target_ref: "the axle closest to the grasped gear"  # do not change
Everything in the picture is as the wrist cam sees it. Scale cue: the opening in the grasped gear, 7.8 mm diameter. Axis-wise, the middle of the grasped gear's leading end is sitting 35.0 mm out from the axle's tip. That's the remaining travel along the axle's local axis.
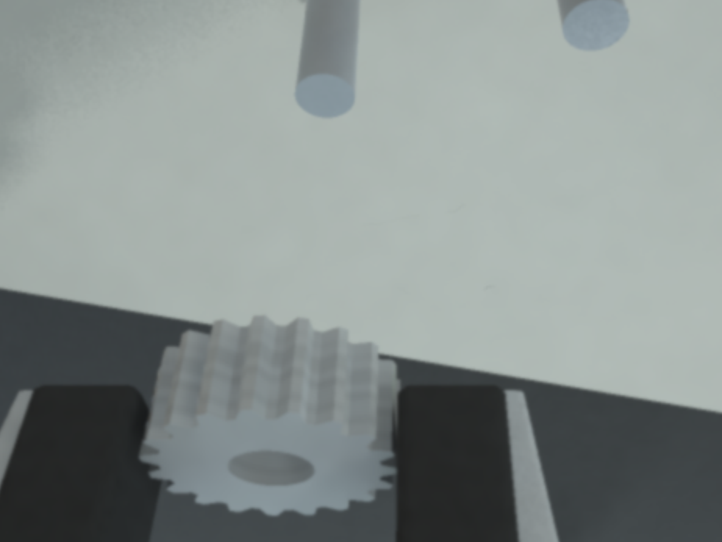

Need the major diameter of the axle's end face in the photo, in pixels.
60 px
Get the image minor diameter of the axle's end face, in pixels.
43 px
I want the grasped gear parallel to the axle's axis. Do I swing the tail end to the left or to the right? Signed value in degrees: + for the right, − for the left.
0
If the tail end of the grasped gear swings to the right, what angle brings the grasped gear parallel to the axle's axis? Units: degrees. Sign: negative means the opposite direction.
0
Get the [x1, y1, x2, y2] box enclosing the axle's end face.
[294, 74, 355, 117]
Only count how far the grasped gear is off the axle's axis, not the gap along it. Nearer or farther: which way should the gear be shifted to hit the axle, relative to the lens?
Nearer
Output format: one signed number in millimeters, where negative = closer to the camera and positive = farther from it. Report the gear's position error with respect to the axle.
4.3
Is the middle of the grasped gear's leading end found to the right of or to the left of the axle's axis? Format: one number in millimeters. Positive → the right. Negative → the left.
-1.6
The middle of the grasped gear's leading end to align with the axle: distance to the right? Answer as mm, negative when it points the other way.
+1.6
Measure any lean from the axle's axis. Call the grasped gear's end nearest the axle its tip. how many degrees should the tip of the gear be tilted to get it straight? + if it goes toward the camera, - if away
+2°
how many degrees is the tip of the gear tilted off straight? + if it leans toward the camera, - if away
-2°
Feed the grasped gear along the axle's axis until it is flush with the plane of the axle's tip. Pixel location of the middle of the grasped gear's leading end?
(309, 120)
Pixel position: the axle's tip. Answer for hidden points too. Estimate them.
(325, 96)
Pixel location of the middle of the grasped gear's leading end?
(281, 380)
